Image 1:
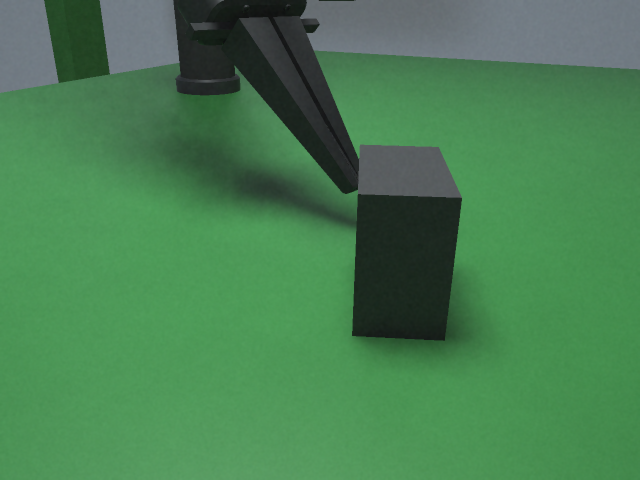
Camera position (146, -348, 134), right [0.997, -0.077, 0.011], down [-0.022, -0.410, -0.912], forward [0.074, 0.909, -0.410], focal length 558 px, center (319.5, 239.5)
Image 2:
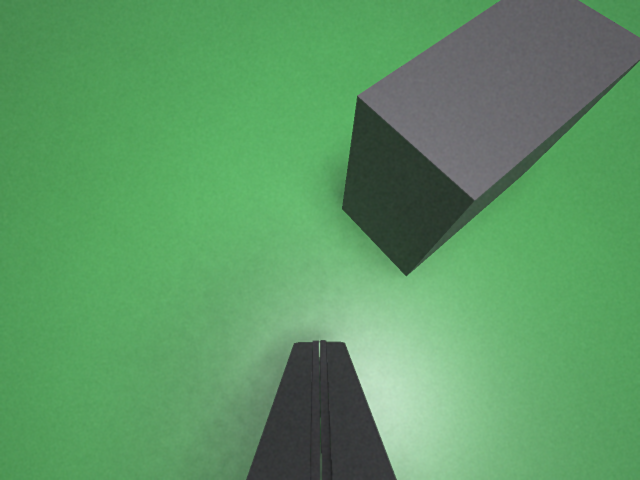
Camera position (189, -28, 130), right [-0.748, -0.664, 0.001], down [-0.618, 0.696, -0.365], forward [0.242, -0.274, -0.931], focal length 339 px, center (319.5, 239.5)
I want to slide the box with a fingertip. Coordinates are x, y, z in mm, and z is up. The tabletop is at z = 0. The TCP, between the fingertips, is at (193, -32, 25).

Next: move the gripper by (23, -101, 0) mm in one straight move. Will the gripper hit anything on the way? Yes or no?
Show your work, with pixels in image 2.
Path of the gripper's tip: (319, 351) to (445, 108)
Height above the table: 25 mm to 25 mm
After 42 mm, a finger hits the box at (402, 224).
Answer: Yes
